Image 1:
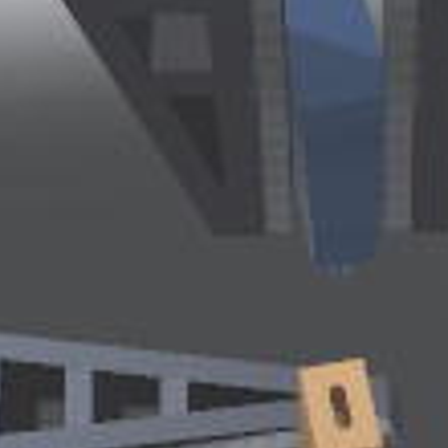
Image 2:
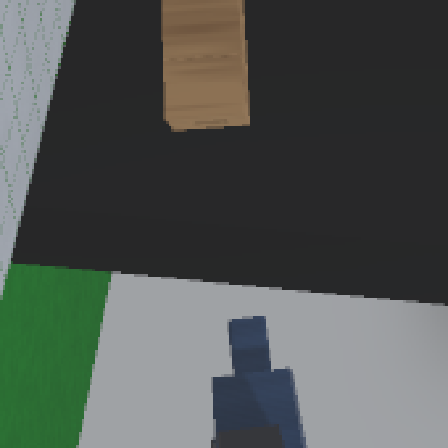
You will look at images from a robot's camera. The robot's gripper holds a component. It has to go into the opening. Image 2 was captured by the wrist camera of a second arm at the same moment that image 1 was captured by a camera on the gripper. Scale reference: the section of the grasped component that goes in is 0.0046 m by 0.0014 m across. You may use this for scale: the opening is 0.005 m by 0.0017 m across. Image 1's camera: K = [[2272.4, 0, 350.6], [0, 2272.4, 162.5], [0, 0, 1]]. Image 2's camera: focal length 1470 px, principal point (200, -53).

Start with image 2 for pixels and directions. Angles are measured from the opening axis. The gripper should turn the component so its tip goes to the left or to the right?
So the tip goes to the right.

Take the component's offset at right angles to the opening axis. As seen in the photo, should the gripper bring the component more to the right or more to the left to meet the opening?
It should bring it more to the left.
